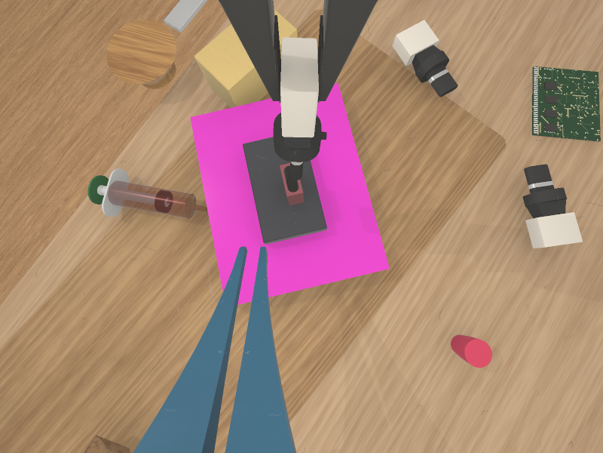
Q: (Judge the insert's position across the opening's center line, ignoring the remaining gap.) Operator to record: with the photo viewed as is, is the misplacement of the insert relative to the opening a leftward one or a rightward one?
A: Rightward
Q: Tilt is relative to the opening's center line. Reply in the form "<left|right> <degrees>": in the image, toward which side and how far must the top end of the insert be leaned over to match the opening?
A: left 6
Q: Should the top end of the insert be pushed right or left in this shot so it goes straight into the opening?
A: Left.
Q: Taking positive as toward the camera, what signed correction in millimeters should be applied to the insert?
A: -3.0 mm
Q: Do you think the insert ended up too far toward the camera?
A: Yes
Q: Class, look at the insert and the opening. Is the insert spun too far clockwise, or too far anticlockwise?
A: clockwise
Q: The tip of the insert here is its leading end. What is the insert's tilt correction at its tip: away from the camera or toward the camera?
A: The tip needs 15° away from the camera.
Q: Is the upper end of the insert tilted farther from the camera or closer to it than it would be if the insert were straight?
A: farther
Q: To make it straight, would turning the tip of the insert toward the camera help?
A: No
